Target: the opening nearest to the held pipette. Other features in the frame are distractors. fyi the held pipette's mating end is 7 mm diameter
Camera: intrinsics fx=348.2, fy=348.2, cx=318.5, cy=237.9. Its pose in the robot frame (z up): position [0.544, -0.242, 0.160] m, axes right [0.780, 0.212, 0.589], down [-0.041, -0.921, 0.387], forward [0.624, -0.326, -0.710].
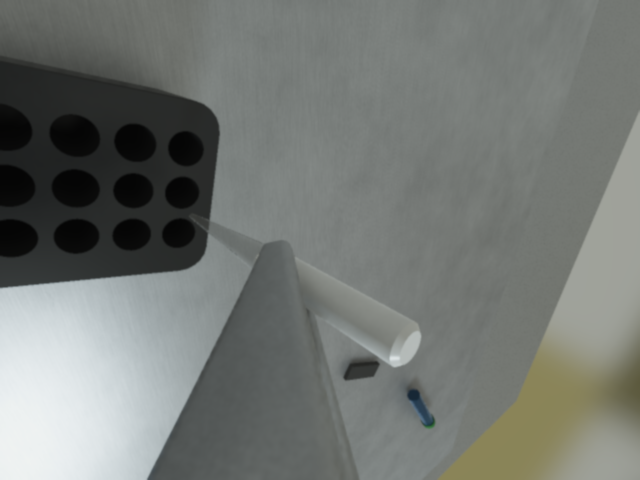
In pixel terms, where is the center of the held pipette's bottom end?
(191, 215)
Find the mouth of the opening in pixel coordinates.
(182, 192)
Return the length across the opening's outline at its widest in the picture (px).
35
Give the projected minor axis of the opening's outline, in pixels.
32
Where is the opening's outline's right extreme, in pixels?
(199, 189)
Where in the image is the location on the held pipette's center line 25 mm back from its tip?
(235, 242)
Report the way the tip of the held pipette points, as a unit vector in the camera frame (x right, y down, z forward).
[-0.68, -0.31, 0.67]
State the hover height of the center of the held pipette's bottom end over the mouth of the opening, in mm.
18
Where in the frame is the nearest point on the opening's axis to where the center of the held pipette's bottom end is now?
(201, 210)
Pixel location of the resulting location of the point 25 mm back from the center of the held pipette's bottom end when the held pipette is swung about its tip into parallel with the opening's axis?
(225, 250)
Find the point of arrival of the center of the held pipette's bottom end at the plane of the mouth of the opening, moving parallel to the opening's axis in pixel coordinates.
(174, 197)
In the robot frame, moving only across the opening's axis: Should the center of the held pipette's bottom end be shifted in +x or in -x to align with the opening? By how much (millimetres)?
3 mm +x
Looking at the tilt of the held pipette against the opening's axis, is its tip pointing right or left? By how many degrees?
7° left
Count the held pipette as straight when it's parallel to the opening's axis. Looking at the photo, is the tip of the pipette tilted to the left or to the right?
To the left.
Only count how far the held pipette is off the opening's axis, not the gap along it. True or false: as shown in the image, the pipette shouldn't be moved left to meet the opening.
True
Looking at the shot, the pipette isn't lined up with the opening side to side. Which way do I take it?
Right
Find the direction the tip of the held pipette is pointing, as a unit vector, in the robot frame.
[-0.10, -0.08, -0.99]
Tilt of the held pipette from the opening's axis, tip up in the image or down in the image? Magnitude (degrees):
3° down
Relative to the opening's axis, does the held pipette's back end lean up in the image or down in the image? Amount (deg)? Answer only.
3° up
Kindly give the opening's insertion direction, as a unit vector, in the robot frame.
[0.00, 0.00, -1.00]
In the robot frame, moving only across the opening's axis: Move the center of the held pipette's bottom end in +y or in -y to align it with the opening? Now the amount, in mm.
2 mm +y
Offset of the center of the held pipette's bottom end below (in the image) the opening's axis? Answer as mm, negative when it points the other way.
1
